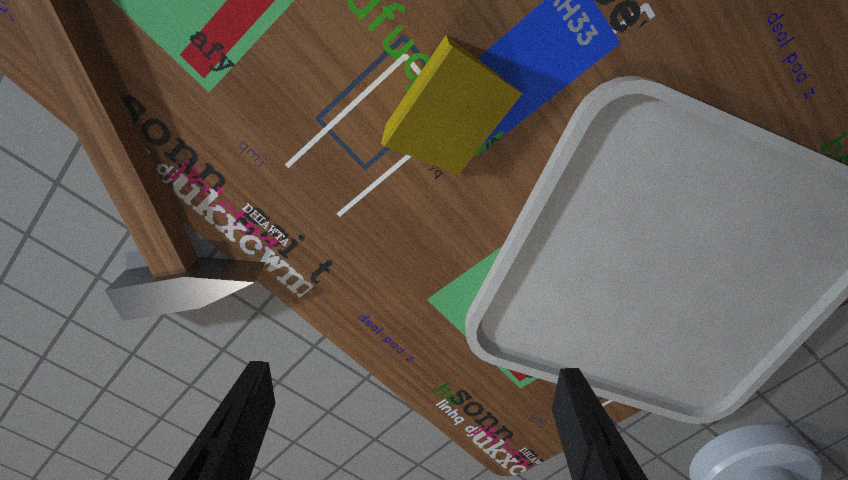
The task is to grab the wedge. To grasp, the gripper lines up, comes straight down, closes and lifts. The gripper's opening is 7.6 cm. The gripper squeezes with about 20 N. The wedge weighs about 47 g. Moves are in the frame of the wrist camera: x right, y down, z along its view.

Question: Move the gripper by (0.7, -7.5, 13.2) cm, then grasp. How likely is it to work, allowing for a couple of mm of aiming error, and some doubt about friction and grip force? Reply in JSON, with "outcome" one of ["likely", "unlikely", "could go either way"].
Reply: {"outcome": "unlikely"}

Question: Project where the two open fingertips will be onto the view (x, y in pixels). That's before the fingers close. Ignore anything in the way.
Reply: (361, 171) and (503, 175)
